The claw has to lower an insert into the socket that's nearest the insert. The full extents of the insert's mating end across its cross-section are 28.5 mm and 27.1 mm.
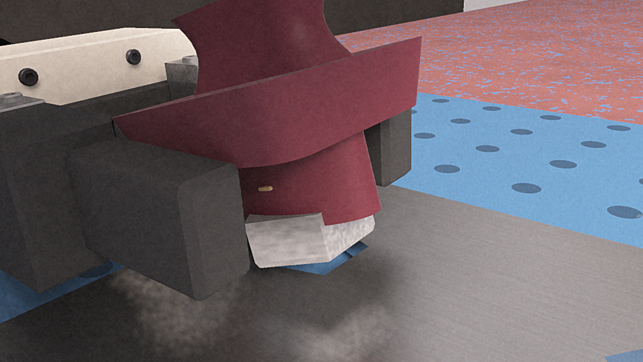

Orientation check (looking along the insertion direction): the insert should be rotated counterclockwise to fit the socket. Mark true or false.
False
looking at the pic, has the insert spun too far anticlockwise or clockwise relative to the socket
anticlockwise
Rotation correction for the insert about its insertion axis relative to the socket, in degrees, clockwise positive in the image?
+2
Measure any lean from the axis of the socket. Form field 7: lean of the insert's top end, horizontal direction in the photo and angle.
Left, 12°
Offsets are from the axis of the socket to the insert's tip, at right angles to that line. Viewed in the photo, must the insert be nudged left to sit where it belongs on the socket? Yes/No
Yes
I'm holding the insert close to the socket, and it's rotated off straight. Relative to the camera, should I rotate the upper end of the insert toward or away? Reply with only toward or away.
toward
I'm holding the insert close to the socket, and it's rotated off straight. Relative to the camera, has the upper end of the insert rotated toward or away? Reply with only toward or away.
away
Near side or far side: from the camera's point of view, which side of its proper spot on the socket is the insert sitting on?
Near side
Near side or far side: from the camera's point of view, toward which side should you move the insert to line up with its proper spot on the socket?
Far side
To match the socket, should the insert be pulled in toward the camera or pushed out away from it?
Pushed out
